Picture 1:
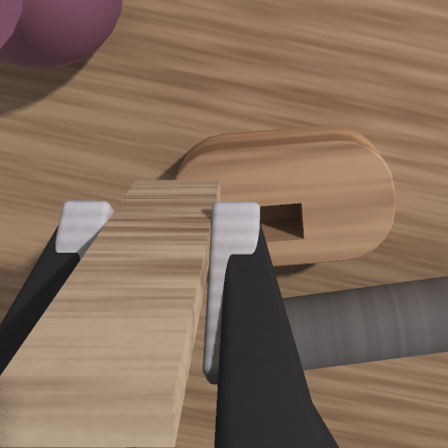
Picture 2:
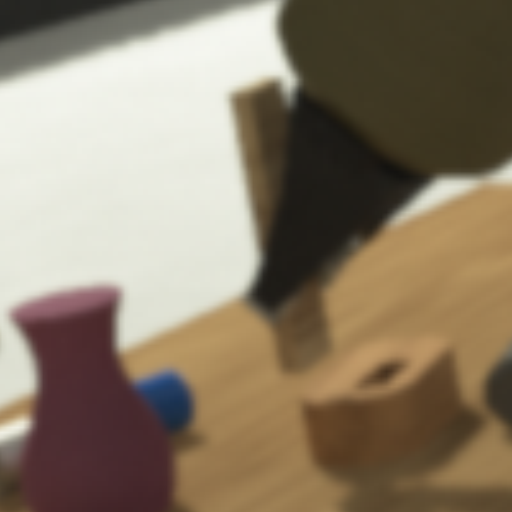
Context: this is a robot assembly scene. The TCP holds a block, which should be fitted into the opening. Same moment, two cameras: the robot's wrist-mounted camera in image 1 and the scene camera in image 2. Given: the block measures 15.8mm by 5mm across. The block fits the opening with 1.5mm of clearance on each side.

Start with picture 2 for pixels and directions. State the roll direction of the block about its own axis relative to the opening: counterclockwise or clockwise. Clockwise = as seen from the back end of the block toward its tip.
clockwise
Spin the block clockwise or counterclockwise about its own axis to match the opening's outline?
counterclockwise
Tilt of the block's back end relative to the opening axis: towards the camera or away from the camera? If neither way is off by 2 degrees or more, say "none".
none
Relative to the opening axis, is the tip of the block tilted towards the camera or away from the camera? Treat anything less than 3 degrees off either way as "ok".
ok
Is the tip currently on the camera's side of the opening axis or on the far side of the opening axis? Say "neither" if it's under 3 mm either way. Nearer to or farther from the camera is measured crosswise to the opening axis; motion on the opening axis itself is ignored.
camera's side
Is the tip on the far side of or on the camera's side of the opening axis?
camera's side
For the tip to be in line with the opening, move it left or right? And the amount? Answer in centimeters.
1.5 cm right
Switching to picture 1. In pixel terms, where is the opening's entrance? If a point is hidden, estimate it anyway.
[257, 224]
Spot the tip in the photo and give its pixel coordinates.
[178, 192]
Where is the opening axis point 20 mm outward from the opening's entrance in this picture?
[256, 268]
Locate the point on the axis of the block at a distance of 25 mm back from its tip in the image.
[155, 246]
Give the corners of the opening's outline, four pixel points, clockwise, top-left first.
[210, 210], [301, 203], [304, 239], [214, 245]
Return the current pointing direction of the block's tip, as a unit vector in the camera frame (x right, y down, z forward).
[-0.01, -0.22, 0.98]
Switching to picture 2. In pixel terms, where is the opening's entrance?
[383, 374]
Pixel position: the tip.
[307, 363]
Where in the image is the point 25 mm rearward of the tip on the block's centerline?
[286, 251]
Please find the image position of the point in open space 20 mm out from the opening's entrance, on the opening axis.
[367, 286]
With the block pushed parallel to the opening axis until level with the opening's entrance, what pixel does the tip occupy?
[314, 398]
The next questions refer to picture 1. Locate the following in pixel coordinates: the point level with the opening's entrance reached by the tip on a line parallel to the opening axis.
[184, 179]
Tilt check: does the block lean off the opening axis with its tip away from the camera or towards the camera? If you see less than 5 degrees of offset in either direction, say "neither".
neither
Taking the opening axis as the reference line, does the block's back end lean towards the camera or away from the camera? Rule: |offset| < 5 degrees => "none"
none
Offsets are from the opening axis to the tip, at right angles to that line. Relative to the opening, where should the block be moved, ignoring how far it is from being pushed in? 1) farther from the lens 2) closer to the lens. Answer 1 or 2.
1
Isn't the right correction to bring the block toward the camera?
No
